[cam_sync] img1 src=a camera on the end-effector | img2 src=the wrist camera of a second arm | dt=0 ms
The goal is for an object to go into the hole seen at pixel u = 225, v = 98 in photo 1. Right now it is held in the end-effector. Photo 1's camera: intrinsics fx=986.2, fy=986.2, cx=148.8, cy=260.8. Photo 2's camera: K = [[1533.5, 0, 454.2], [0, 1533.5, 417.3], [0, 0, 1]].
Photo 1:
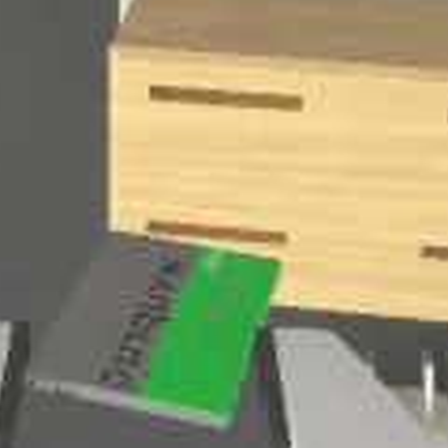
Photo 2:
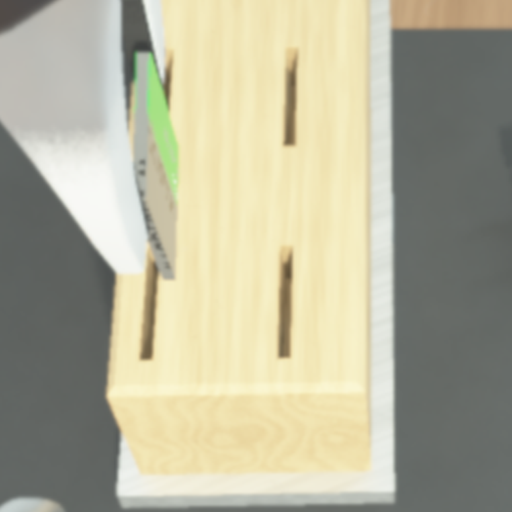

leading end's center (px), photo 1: [195, 249]
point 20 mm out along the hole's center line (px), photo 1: [215, 155]
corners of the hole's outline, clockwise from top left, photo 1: [149, 85], [304, 97], [302, 111], [149, 99]
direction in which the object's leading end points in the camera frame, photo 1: [0.29, -0.53, 0.79]
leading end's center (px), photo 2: [171, 214]
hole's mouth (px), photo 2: [149, 301]
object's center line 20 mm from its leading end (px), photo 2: [153, 161]
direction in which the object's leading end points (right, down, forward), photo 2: [-0.04, 0.28, 0.96]
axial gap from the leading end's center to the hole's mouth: 31 mm
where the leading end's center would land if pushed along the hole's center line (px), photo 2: [197, 307]
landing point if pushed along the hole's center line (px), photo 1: [214, 147]
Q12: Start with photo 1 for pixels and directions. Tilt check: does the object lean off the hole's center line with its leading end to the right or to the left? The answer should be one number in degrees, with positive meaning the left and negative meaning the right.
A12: -9
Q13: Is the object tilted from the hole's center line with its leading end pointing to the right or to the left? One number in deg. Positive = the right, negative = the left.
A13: 9
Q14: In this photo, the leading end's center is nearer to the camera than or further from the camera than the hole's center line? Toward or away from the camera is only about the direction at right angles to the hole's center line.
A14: further
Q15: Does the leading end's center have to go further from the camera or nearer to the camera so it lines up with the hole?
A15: nearer
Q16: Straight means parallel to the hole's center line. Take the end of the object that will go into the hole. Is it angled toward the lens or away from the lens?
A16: Toward the lens
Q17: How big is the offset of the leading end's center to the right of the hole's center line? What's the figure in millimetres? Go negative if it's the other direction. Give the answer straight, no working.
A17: 0
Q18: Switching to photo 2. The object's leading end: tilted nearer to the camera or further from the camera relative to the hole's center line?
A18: further
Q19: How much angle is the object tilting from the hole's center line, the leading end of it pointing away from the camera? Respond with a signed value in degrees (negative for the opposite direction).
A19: 9
